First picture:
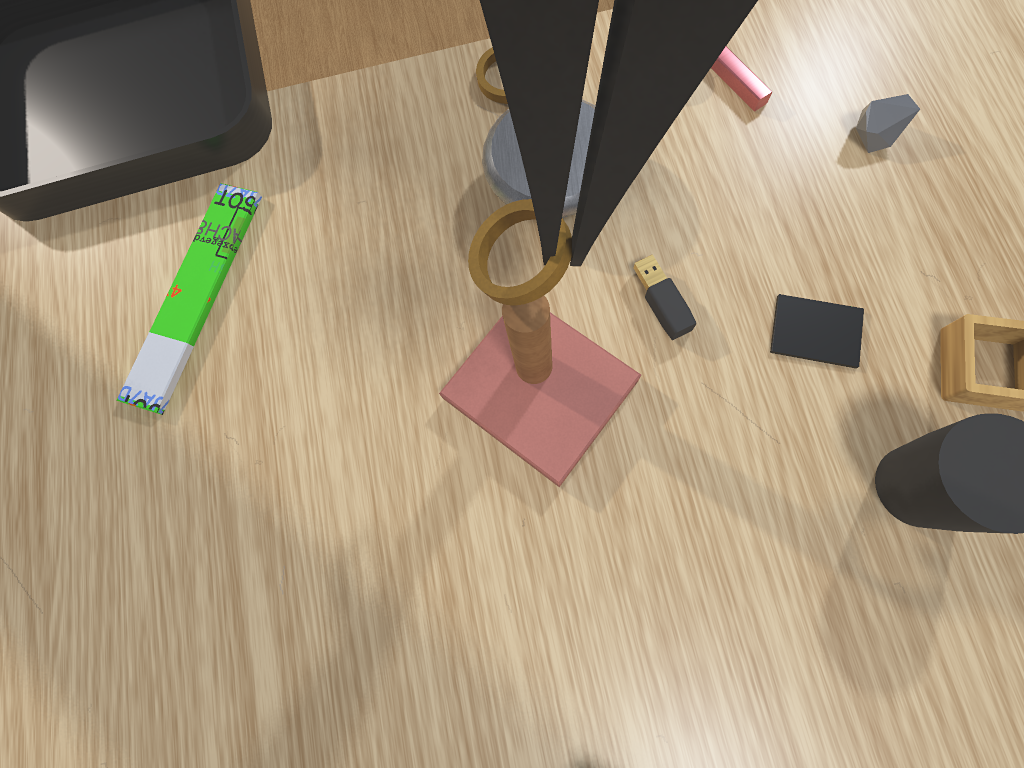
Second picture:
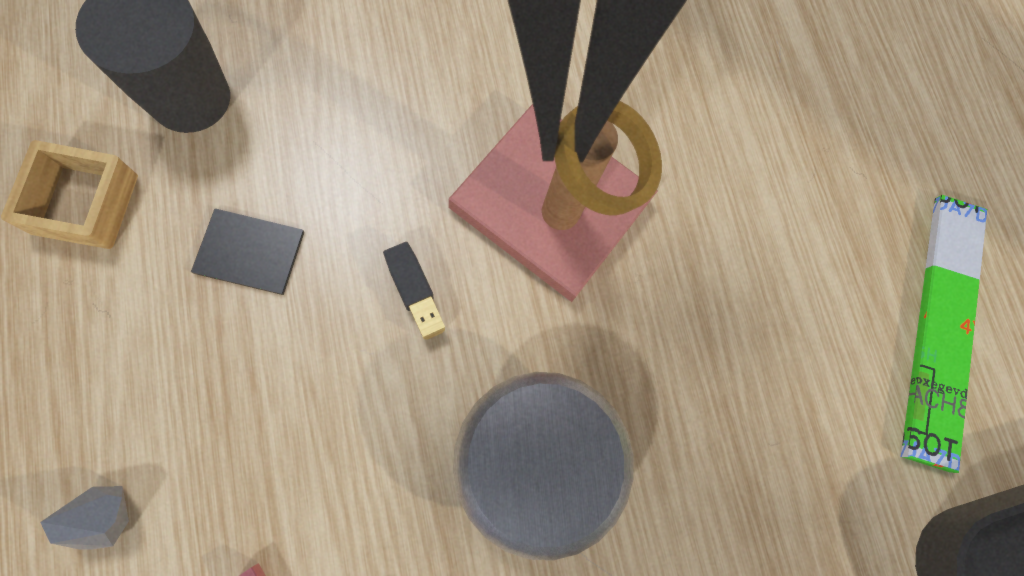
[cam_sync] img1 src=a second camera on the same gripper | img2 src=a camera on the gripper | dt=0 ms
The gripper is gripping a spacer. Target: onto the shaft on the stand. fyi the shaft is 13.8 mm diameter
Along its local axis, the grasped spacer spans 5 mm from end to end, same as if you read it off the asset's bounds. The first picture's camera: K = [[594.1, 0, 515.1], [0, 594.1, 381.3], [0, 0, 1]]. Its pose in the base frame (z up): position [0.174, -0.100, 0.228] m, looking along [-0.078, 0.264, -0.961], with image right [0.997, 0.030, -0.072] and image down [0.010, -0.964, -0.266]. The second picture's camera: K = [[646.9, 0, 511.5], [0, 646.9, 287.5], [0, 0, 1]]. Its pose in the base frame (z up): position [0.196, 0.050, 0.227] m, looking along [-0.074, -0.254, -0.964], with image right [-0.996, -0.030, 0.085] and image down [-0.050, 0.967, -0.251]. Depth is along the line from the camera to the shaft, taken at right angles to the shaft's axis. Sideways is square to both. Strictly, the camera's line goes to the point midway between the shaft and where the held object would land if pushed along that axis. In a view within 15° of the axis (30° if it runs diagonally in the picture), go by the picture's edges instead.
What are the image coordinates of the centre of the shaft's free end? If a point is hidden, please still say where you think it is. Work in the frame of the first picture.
(525, 309)
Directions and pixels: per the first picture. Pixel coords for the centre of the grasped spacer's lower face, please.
(523, 256)
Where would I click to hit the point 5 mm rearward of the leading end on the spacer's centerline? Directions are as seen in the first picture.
(515, 248)
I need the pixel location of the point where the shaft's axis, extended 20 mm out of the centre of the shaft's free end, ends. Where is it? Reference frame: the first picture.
(521, 279)
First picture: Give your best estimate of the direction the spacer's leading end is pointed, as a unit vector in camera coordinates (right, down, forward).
[0.43, 0.27, 0.86]
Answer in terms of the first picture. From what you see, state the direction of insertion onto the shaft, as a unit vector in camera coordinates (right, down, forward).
[0.07, 0.27, 0.96]
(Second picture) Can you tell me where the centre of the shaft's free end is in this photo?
(593, 136)
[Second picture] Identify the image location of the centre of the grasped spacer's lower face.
(602, 160)
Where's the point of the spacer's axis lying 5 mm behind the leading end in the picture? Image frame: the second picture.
(614, 152)
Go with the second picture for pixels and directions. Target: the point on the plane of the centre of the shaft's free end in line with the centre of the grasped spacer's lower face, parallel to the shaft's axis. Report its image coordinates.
(594, 176)
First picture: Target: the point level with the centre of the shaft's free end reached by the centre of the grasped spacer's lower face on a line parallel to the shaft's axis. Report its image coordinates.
(525, 272)
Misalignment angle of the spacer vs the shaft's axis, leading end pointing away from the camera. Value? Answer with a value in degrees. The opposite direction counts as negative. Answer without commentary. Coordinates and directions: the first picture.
-5
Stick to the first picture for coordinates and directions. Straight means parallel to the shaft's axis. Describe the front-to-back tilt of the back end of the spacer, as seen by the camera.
Leaning away from the camera
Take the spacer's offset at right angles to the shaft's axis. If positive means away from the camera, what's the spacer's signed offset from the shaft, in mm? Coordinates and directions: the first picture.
+12 mm
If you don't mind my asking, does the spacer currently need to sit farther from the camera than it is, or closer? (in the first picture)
closer
